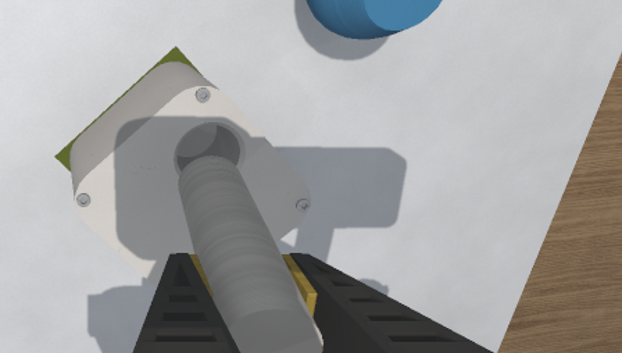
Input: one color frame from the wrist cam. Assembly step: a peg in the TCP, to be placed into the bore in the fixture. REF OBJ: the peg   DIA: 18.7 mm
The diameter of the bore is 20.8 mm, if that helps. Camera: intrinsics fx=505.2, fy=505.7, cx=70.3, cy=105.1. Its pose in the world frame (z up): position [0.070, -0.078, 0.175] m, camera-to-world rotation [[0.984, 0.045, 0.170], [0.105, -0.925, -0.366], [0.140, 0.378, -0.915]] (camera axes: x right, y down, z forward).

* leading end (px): (209, 184)
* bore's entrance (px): (209, 156)
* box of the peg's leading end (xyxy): [178, 156, 241, 210]
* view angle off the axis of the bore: 29 degrees
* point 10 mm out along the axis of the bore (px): (220, 169)
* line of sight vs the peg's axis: 32 degrees
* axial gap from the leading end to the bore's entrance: 13.1 mm
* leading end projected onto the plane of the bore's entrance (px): (197, 166)
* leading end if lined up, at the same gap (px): (223, 173)
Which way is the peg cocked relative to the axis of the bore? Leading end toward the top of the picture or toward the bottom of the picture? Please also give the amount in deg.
4 degrees up
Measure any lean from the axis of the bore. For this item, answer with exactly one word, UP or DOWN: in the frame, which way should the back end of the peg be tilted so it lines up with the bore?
UP
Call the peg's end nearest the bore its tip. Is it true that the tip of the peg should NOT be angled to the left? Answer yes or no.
no
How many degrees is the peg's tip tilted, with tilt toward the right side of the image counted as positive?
7°
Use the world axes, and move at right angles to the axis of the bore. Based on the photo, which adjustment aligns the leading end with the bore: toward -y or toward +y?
+y
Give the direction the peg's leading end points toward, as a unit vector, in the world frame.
[0.21, 0.00, -0.98]
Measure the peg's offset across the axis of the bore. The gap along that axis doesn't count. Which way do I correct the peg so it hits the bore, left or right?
right
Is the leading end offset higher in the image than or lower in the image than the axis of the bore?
lower
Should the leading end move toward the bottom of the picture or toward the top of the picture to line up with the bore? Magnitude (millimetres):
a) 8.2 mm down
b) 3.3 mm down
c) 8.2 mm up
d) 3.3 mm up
d
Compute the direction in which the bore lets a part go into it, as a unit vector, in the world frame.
[0.10, -0.09, -0.99]
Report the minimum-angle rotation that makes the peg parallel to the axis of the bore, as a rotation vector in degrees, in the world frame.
[-5, 6, -1]
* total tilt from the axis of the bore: 8 degrees
